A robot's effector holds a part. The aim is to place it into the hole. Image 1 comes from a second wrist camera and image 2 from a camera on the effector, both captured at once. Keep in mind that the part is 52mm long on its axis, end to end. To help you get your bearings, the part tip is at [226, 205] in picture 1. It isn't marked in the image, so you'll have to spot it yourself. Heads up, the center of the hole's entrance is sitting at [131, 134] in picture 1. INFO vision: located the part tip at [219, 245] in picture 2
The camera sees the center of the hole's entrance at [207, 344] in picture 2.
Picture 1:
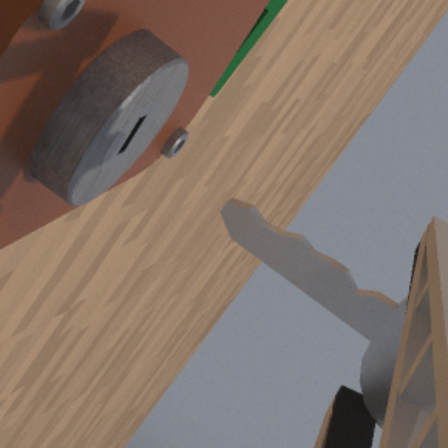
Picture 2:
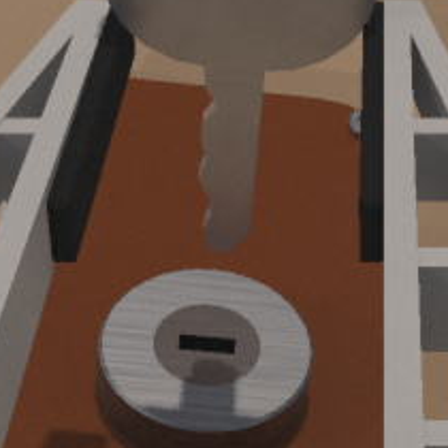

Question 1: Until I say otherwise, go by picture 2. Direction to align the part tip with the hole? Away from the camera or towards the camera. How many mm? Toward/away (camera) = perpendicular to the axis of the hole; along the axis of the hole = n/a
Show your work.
Picture 2: leading end at [219, 245], hole at [207, 344]
Picture 1: leading end at [226, 205], hole at [131, 134]
Let g be the gap along the axis, d the offset away from picture 2's camera, and s the offset to the right in picture 2
s ≈ 0.0 mm
In picture 2 it looks 10.6 mm out along the axis: 0.67 g + 0.74 d = 10.6
In picture 1 it looks 14.7 mm out along the axis: 0.97 g + 0.21 d + 0.1 s = 14.7
Solving: g = 15.0 mm, d = 0.8 mm
Answer: Towards, 0.8 mm
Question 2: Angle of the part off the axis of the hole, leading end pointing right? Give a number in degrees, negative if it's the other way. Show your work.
Leading end at [219, 245]
30 mm back along its center line: [237, 26]
If it were straight, that would be at [247, 24]
The difference has a component of 9.5 px left
At about 10.41 px/mm, that's 9.5 / 10.41 = 0.9 mm
Its tail end leans asin(0.9 / 30) = 2° that way, so its leading end points right
Answer: +2
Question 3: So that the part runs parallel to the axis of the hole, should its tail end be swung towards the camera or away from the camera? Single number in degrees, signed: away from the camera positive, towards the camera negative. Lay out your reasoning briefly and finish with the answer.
If it were straight, the part would be seen about 45° from end-on
It's seen about 44° from end-on
Its tail end leans 45 - 44 = 1° towards the camera, so its leading end points away from the camera
Answer: +1
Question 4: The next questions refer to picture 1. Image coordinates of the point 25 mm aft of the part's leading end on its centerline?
[379, 318]
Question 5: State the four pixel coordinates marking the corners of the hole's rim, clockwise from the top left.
[139, 117], [147, 114], [124, 151], [116, 155]
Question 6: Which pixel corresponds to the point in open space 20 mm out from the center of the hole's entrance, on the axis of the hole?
[254, 230]
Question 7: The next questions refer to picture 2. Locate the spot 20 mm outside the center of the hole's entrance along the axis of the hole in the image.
[223, 216]
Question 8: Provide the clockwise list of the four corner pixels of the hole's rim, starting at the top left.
[179, 334], [235, 339], [234, 354], [178, 349]
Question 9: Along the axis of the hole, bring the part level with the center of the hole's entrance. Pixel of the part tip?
[207, 339]
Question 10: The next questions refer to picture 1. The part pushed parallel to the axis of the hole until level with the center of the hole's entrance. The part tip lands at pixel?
[134, 133]
